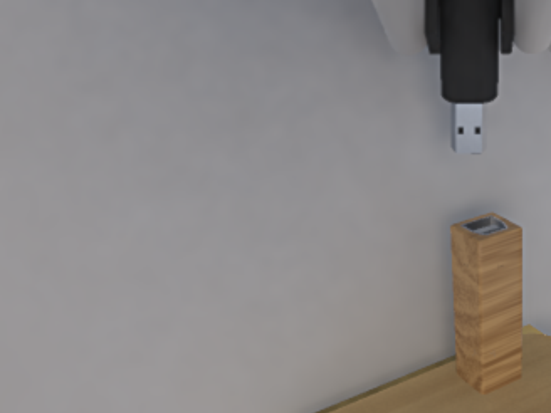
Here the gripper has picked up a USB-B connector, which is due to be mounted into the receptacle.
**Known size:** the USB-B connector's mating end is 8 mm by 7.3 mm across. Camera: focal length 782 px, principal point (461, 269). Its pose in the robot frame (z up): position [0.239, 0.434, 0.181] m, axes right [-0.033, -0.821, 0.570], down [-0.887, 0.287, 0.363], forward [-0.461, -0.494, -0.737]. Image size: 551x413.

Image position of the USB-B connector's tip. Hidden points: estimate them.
(469, 147)

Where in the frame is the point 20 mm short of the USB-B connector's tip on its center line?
(469, 60)

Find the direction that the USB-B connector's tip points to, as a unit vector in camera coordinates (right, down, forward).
[0.00, 0.84, 0.54]

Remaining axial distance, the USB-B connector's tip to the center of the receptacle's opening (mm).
20.7 mm

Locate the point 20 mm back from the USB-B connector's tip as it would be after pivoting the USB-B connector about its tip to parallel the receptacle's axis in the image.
(466, 58)

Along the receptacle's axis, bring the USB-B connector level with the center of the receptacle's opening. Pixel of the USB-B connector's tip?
(471, 231)

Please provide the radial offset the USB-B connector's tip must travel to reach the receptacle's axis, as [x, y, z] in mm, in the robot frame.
[0.0, -4.5, -0.2]

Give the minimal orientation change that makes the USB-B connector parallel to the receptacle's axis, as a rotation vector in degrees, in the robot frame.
[0, 5, -1]

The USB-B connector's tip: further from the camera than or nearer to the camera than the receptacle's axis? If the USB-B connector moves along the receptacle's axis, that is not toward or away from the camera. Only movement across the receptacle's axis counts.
nearer

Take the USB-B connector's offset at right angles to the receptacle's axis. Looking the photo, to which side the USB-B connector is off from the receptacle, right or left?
Left

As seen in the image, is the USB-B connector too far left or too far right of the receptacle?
Too far left

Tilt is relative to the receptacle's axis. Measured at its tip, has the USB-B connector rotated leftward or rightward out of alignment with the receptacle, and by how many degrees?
Leftward, 2°

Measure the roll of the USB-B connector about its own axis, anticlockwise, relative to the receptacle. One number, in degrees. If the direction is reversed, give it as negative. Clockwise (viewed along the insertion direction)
-36

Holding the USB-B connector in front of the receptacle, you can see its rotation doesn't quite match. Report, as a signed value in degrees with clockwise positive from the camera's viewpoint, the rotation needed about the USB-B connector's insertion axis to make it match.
-36 degrees

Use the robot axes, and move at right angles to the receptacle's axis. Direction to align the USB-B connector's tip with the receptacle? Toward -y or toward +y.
-y

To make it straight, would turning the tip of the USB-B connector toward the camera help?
Yes

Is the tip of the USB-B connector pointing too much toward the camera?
No
